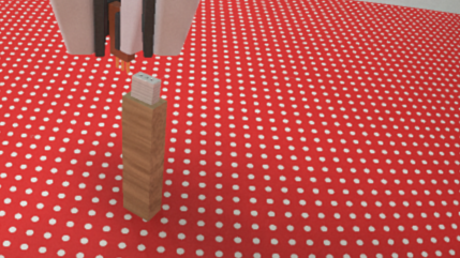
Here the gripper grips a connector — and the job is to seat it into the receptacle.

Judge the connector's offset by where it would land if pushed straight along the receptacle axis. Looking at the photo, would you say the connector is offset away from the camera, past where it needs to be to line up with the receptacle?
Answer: No

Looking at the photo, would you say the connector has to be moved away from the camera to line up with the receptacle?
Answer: Yes

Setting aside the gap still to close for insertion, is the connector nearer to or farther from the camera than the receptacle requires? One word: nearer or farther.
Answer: nearer

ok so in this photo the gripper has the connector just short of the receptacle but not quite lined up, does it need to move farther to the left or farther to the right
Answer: farther to the right

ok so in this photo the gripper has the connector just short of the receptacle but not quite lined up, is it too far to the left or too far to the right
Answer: too far to the left
